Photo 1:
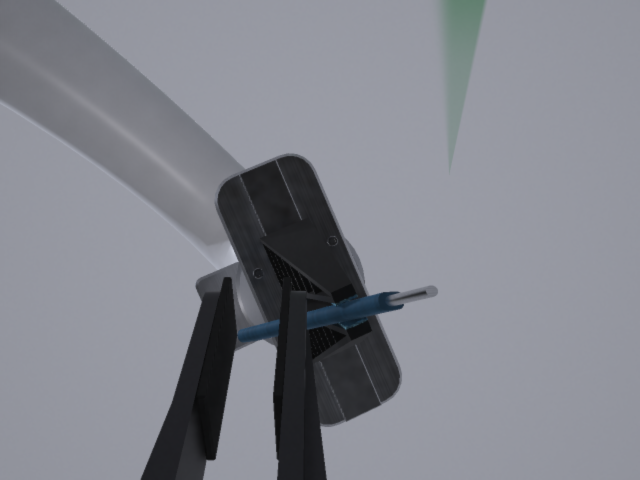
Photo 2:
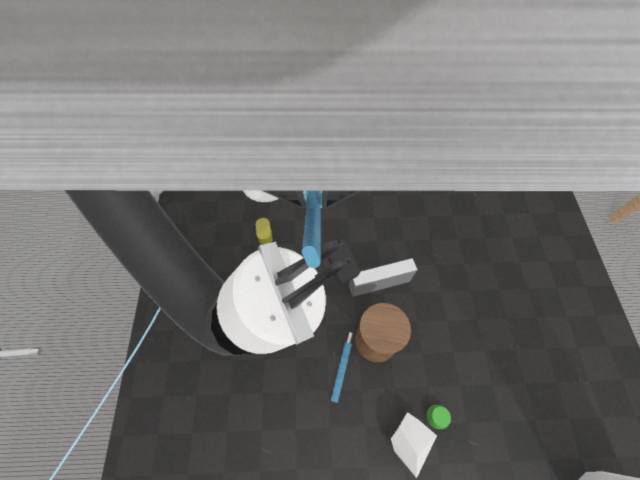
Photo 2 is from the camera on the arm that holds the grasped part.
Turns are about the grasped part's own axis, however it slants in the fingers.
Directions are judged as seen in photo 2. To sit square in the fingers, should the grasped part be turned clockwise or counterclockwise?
clockwise
